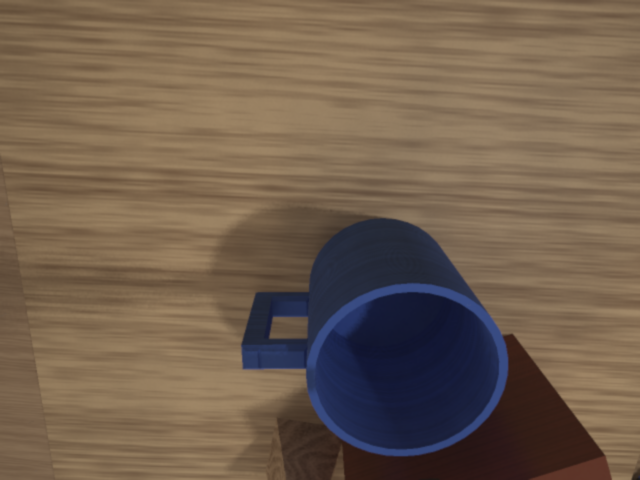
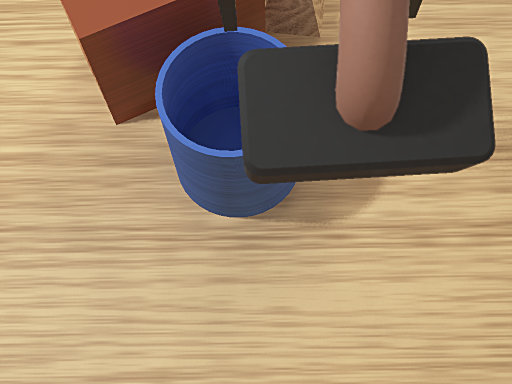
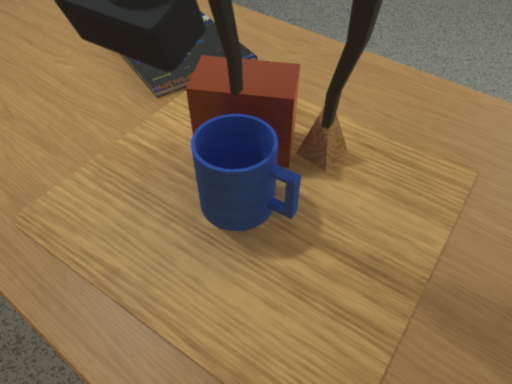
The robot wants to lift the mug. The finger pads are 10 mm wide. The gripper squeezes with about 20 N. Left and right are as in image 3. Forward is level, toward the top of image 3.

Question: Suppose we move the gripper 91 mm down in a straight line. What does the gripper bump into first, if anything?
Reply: Nothing
